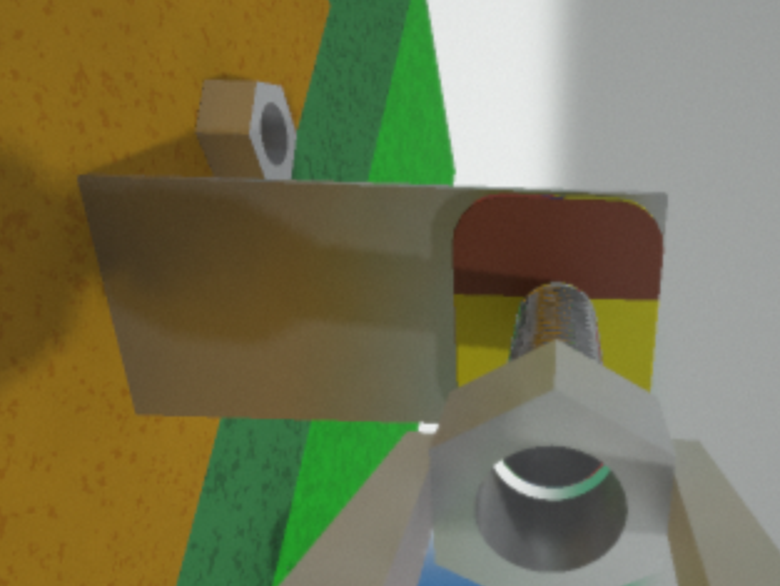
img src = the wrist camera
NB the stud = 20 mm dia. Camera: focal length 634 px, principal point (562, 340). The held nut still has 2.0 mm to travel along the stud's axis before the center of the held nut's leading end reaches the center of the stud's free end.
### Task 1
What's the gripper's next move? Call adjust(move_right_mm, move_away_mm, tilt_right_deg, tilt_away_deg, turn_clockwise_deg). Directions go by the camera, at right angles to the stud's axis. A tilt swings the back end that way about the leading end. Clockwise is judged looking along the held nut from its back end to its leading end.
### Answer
adjust(0.1, 0.3, 0, 0, 0)

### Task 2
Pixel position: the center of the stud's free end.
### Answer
(553, 441)

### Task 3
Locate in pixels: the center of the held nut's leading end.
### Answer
(552, 445)

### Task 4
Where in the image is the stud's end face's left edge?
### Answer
(497, 439)

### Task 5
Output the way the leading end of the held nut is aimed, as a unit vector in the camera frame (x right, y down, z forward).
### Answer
[0.00, -0.37, 0.93]

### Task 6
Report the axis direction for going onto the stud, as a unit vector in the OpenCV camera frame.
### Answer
[0.00, -0.37, 0.93]

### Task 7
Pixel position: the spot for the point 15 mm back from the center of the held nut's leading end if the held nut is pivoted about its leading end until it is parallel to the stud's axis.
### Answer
(551, 503)
